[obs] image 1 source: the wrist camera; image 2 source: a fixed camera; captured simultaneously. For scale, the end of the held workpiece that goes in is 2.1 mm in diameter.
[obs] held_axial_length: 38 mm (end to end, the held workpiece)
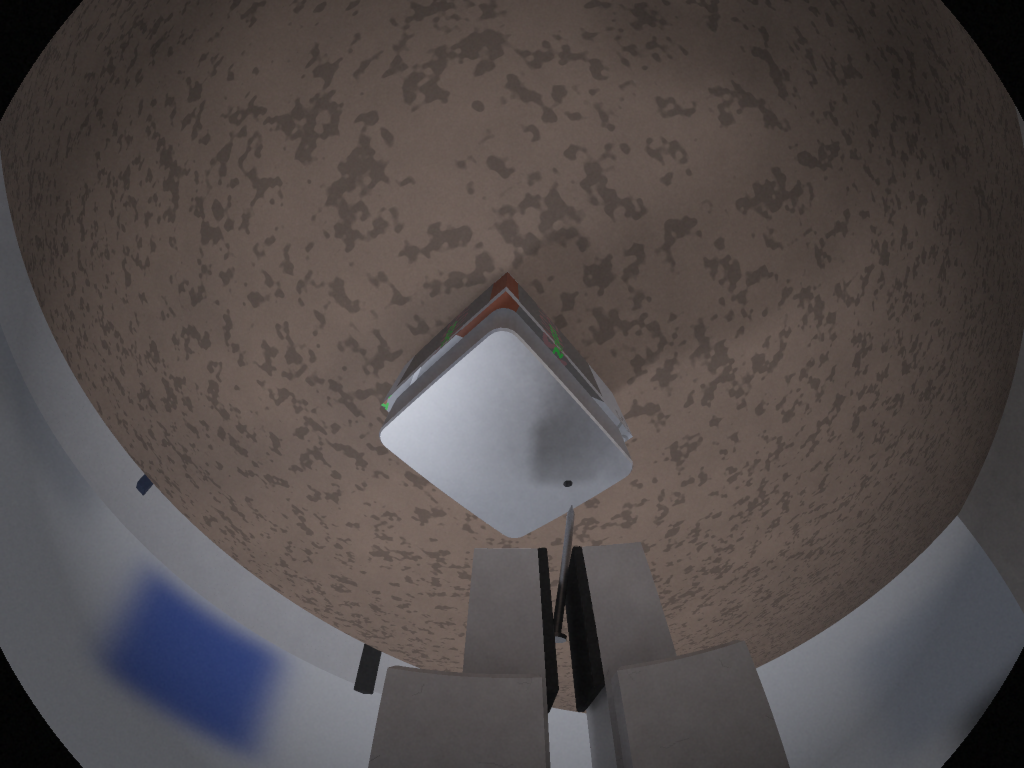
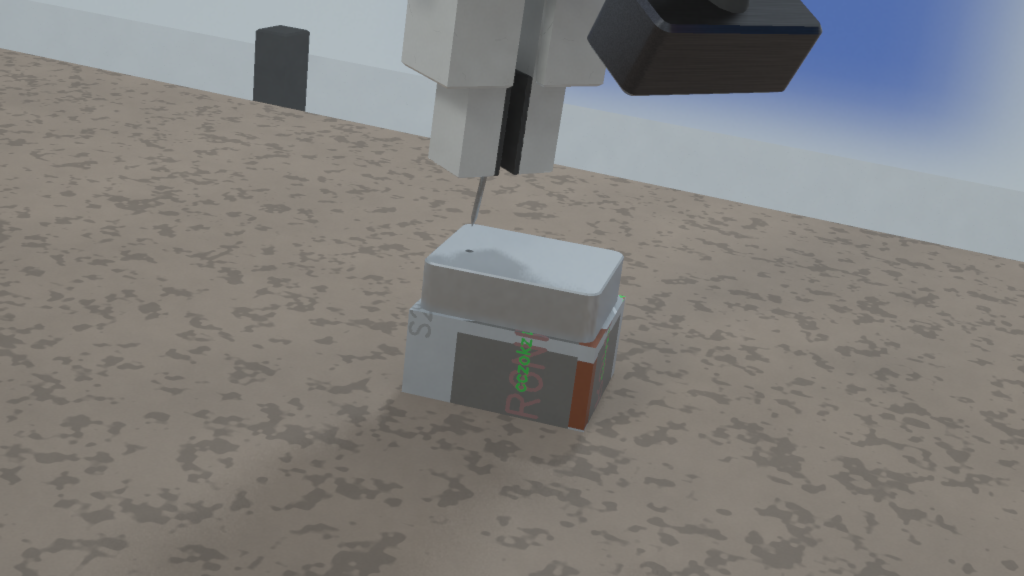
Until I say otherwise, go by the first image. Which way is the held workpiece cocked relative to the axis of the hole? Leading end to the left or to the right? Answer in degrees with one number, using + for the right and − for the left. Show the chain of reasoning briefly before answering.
Leading end at (571, 505)
30 mm back along its center line: (559, 607)
If it were straight, that would be at (587, 604)
The difference has a component of 27.9 px to the left
At about 4.72 px/mm, that's 27.9 / 4.72 = 5.9 mm
Its rear end leans asin(5.9 / 30) = 11° that way, so its leading end points to the right
Answer: 11

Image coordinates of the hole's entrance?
(567, 483)

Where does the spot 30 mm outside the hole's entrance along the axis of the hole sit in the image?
(582, 572)

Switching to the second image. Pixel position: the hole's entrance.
(469, 251)

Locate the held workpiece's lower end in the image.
(471, 226)

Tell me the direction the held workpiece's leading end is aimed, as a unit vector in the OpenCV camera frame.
[-0.24, 0.95, 0.19]

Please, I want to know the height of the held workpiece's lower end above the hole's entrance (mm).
8.5

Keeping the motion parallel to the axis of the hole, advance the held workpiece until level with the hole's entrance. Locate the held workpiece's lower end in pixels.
(469, 251)

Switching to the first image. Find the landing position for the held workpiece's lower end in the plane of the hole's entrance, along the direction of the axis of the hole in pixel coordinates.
(568, 483)
